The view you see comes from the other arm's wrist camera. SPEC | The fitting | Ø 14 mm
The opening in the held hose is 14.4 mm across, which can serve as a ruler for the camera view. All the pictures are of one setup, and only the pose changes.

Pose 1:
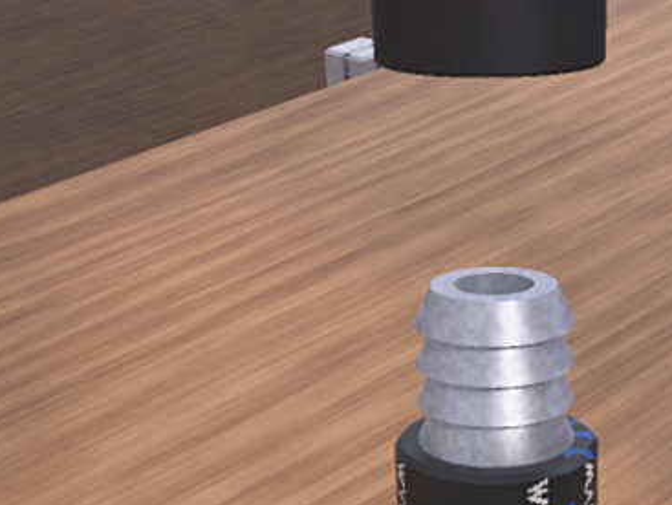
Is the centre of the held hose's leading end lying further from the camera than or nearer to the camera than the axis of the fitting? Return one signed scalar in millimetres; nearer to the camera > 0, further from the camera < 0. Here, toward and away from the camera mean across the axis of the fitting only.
0.0
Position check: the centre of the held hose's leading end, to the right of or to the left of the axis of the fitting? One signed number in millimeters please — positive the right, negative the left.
0.0
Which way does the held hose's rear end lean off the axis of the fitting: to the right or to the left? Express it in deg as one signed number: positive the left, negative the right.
0
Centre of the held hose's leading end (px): x=490, y=61
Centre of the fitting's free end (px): x=493, y=283
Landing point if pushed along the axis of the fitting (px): x=493, y=283
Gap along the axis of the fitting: 18.2 mm

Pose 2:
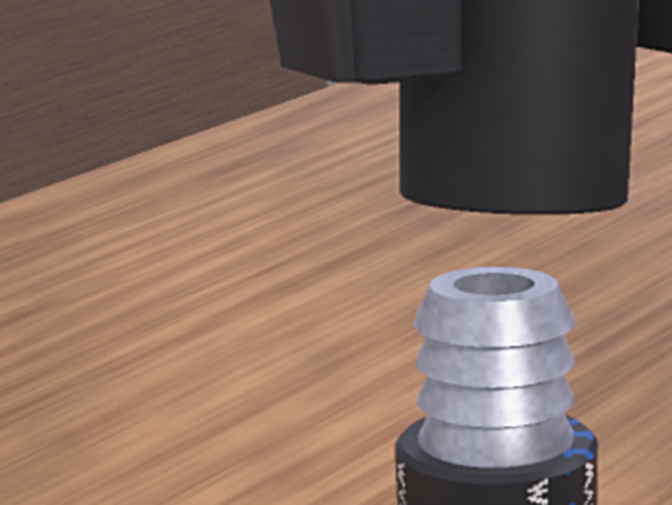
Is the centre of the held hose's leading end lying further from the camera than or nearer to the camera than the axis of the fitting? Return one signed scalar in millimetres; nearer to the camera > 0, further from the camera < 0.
3.2
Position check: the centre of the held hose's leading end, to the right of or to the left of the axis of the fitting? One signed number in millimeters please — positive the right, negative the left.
1.8
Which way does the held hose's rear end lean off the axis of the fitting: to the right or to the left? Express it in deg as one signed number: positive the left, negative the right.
-2
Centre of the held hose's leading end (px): x=514, y=198
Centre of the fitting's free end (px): x=493, y=283
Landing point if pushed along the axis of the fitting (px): x=514, y=294
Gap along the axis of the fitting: 8.0 mm

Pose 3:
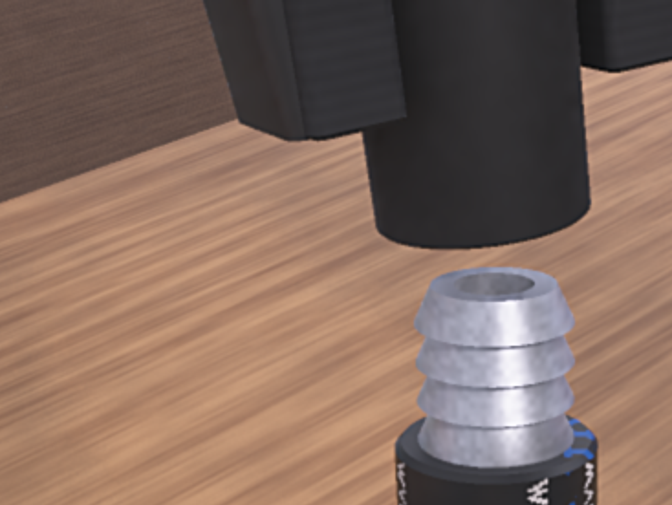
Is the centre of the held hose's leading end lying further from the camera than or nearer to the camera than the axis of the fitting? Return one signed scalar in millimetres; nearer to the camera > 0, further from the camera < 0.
-2.9
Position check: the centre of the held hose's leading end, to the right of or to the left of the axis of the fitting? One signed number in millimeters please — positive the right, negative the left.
-0.8
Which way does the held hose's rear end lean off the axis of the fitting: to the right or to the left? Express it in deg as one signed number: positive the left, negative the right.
5
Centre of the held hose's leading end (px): x=483, y=216
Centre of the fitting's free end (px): x=493, y=283
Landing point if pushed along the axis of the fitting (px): x=484, y=274
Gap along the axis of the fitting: 5.1 mm

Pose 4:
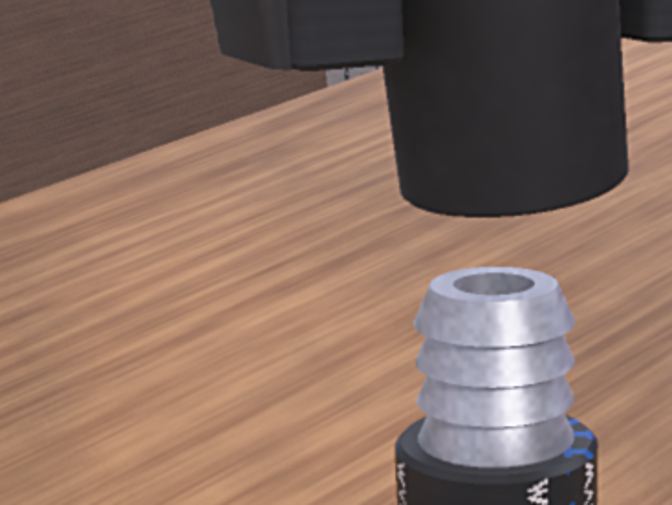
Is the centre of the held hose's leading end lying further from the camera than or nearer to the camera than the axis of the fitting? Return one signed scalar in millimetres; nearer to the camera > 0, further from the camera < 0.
3.2
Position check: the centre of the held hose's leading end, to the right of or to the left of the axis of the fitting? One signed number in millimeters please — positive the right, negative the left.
1.8
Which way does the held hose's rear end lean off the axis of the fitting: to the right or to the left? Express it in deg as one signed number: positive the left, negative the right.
5
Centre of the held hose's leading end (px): x=514, y=181
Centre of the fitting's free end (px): x=493, y=283
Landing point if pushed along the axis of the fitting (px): x=515, y=293
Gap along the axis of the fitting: 9.4 mm
